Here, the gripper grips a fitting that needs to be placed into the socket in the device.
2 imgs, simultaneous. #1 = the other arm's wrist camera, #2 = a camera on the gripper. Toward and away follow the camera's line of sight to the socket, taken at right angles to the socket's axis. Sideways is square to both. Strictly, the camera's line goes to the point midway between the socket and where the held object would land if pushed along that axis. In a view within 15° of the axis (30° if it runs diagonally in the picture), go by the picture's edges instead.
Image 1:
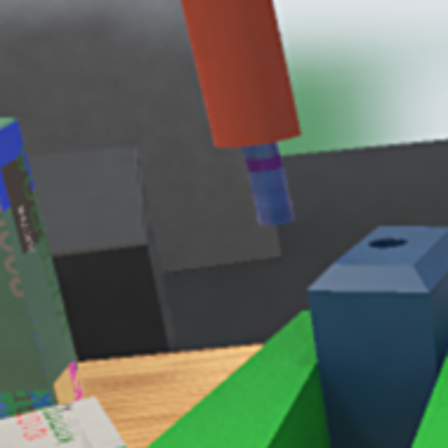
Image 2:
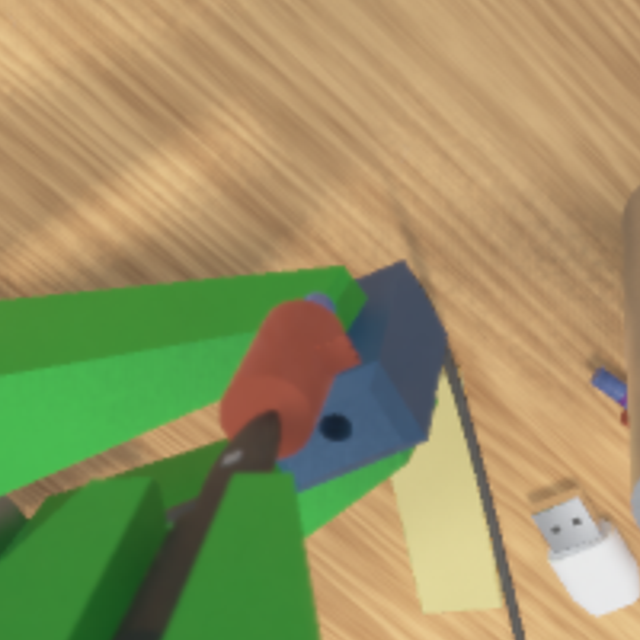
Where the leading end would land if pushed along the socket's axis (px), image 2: (319, 306)

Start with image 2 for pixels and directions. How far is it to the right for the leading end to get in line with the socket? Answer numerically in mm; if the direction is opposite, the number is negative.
7
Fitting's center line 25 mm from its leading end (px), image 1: (233, 24)

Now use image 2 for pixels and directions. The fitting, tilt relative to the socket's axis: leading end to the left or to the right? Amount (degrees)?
Right, 2.3°
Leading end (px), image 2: (318, 307)
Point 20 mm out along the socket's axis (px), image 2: (313, 509)
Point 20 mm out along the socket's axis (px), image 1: (369, 79)

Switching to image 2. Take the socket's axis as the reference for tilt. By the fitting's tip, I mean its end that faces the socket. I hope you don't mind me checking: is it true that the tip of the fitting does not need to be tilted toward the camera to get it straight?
No

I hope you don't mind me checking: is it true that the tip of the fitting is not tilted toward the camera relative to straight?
Yes
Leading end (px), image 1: (277, 221)
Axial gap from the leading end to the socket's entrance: 0 mm

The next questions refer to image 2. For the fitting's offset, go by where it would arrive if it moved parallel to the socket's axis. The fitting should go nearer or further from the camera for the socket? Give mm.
Further, 18 mm.

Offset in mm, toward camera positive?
18 mm
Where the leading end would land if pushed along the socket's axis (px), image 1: (277, 224)
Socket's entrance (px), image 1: (388, 242)
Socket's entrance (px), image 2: (335, 428)

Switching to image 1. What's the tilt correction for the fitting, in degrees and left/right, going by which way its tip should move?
4.0° left

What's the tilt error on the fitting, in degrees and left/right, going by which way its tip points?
4.0° right

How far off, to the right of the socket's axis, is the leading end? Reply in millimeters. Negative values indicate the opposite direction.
-13

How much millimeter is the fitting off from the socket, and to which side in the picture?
13 mm to the left
